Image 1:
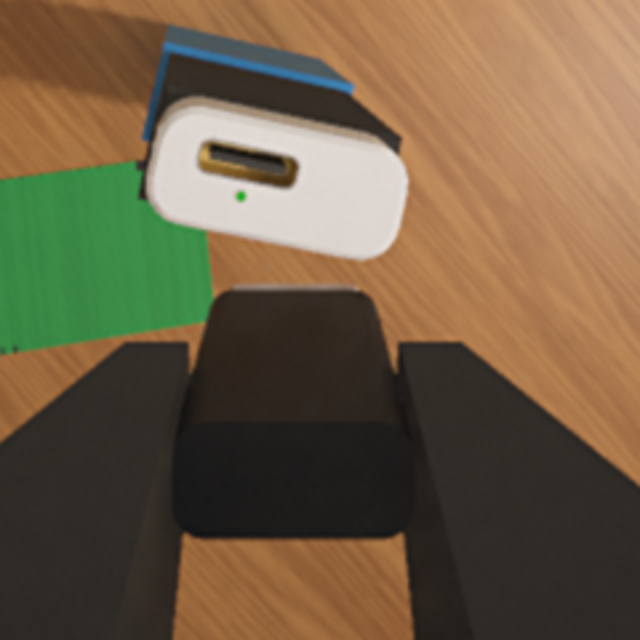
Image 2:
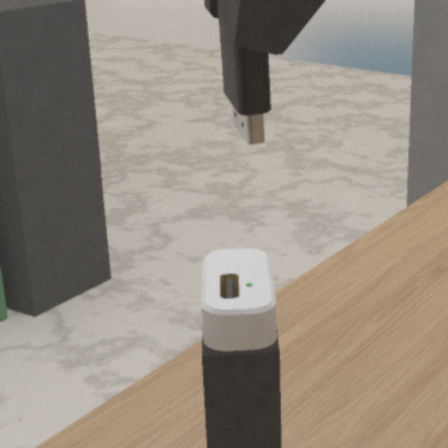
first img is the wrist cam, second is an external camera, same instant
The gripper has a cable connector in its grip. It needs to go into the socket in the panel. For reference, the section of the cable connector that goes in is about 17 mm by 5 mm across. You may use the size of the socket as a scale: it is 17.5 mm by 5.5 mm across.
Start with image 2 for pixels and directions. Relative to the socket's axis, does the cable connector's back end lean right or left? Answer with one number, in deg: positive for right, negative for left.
-1.6

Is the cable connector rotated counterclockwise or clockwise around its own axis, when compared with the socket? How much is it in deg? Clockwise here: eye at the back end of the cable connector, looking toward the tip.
counterclockwise, 13.1 degrees

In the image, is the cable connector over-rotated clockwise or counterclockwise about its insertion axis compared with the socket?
counterclockwise

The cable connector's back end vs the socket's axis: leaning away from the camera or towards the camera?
towards

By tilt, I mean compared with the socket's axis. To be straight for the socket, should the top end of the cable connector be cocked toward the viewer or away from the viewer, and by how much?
Away from the viewer, 7.5°

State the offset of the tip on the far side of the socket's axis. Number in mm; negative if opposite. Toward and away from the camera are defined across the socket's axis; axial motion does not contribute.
+4
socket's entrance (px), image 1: (248, 164)
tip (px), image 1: (293, 304)
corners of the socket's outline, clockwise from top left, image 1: (203, 138), (300, 159), (293, 190), (196, 169)
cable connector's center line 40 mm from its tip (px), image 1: (293, 461)
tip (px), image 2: (248, 132)
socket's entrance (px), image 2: (229, 285)
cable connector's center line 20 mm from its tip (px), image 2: (244, 61)
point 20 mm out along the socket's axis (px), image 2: (226, 220)
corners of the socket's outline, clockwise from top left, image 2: (219, 274), (238, 273), (240, 298), (219, 299)
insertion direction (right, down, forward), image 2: [-0.03, 0.91, 0.41]
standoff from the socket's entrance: 44 mm
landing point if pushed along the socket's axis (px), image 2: (253, 278)
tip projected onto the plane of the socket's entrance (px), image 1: (263, 208)

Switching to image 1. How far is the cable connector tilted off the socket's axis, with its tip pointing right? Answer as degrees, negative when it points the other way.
+6.9

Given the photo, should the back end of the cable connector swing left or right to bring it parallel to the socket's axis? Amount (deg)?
right, 6.9 degrees

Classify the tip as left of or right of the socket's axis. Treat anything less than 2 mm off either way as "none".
right
